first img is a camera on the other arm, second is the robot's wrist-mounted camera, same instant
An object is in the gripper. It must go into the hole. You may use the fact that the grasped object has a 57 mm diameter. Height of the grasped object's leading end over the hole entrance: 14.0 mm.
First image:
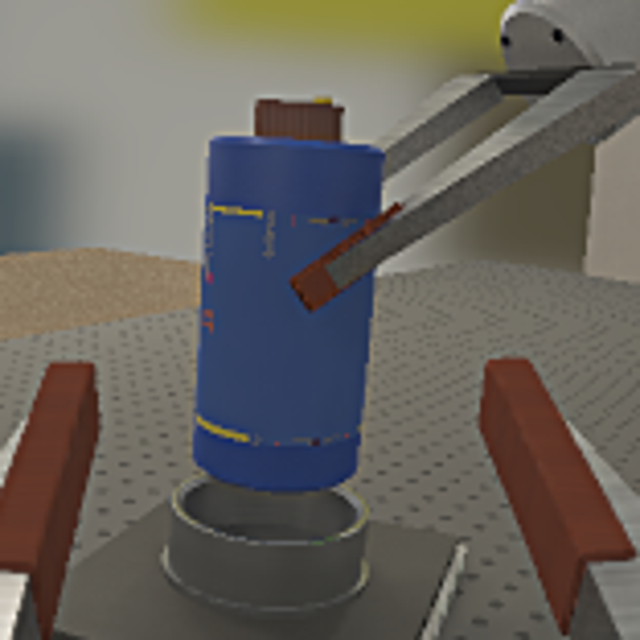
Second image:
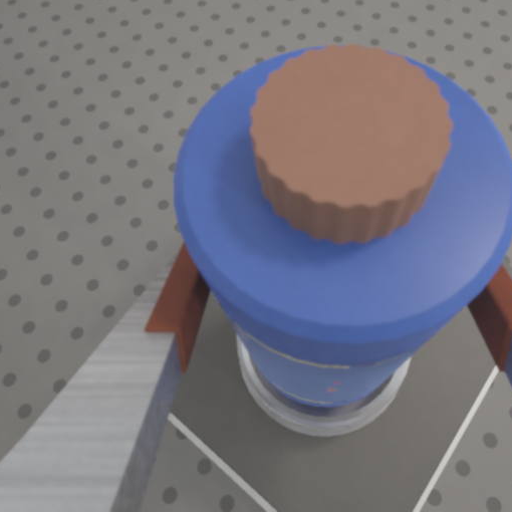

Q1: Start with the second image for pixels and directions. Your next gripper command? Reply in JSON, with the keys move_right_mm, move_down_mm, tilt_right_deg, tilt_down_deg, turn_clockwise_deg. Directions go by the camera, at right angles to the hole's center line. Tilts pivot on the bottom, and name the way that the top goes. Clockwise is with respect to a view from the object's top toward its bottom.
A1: {"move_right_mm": 0.4, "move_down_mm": -0.4, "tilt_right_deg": 0, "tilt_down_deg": 0, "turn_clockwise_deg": 0}
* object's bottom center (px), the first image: (274, 464)
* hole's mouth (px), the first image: (270, 501)
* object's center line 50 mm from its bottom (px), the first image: (285, 321)
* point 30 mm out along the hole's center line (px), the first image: (276, 419)
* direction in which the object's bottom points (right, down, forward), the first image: [-0.06, 0.97, 0.22]
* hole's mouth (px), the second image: (324, 331)
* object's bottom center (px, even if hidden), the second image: (324, 324)
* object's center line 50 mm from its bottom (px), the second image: (329, 280)
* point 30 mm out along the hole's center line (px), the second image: (327, 311)
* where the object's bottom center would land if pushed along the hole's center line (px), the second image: (323, 332)
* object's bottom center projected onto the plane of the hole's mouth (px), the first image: (271, 502)
